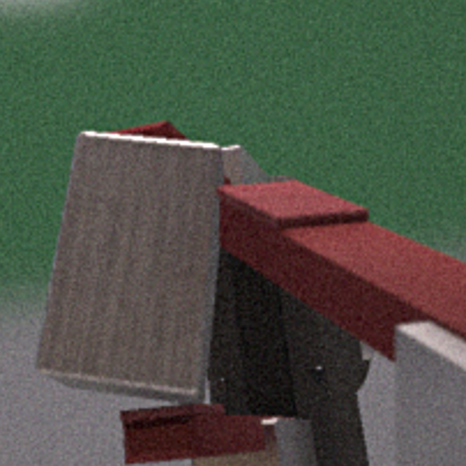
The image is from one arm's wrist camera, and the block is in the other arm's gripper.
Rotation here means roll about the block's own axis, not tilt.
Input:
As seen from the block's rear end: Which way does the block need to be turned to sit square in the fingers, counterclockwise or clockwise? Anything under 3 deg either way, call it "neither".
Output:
Clockwise
